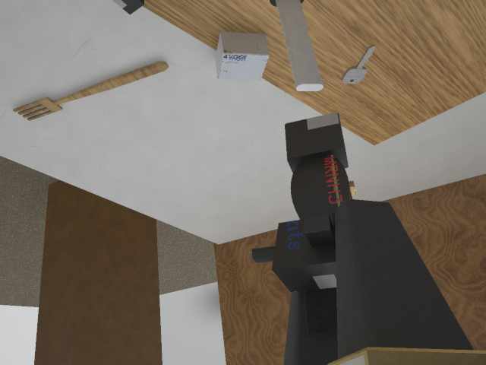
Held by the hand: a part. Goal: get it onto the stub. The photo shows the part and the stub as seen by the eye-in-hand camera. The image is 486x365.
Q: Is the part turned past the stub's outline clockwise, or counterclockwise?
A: counterclockwise
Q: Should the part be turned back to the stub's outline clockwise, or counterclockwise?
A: clockwise
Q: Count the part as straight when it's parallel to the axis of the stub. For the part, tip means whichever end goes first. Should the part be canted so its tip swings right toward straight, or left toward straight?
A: Left
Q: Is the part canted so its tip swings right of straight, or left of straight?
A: Right
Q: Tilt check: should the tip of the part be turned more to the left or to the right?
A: left
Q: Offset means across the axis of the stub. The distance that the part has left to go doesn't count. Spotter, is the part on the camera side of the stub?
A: Yes
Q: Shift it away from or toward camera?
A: Away
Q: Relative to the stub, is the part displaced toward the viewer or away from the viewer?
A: Toward the viewer
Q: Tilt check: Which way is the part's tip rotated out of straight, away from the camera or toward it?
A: The tip is rotated 9.9° away from the camera.
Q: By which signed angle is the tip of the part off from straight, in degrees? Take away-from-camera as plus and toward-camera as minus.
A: +9.9°
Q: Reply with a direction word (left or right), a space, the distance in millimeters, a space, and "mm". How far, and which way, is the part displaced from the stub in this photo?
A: left 2 mm
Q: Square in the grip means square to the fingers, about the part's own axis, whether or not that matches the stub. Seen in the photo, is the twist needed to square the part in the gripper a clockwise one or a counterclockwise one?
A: It's a clockwise twist.
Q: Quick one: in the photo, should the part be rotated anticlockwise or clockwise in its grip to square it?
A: It should be rotated clockwise in its grip.
